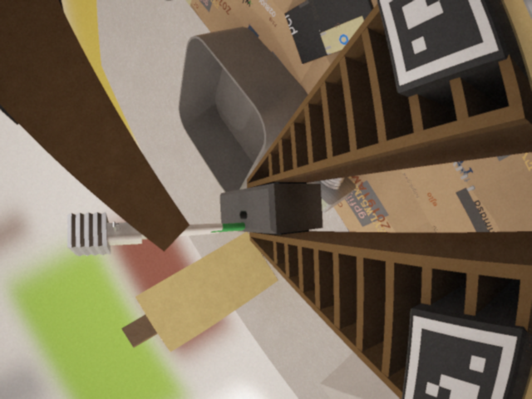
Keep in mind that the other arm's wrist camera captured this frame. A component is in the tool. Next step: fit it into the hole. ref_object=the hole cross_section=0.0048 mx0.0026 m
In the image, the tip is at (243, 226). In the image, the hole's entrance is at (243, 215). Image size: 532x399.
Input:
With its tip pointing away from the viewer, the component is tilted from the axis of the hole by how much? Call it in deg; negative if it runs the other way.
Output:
-9
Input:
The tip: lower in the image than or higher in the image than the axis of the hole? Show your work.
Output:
Tip at (243, 226), hole at (243, 215)
Gap along the axis ≈ 0.4 mm
Pushed straight in, it lands at (244, 226)
Its miss has a component of 11.4 px toward the bottom of the picture
Scale that way ≈ 3.13 px/mm
Offset = 11.4 / 3.13 = 3.6 mm
Answer: Lower
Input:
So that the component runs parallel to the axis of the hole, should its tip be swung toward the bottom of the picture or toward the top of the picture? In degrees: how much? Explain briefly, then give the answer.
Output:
Tip at (243, 226)
50 mm back along its center line: (81, 235)
If it were straight, that would be at (78, 238)
The difference has a component of 1.9 px toward the top of the picture
At about 3.68 px/mm, that's 1.9 / 3.68 = 0.5 mm
Its rear end leans asin(0.5 / 50) = 1° that way, so its tip points toward the bottom of the picture
Answer: 1° up
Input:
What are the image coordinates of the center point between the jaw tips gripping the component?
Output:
(173, 236)
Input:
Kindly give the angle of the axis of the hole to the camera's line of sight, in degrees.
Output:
60
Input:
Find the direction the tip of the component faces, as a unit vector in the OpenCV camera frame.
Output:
[0.90, -0.03, 0.43]
